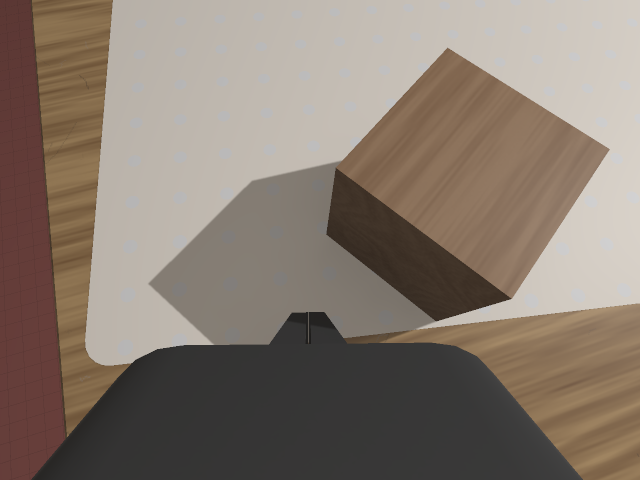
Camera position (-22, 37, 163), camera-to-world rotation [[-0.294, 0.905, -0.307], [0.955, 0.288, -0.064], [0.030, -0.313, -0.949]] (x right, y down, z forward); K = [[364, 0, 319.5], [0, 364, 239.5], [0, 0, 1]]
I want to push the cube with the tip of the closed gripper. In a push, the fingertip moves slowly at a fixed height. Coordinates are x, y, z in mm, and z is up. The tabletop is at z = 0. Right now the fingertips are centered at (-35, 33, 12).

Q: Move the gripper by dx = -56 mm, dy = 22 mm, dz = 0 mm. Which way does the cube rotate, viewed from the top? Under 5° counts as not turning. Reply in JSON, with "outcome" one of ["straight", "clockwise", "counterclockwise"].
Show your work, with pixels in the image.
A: The push goes from (308, 323) to (394, 216).
In the image, it goes mostly up.
The center of mass is at (441, 199). Projected to the push's height, it's at (426, 218).
The push's line passes left of the center of mass.
Pushing up, left of the center of mass, turns it clockwise.
Answer: {"outcome": "clockwise"}
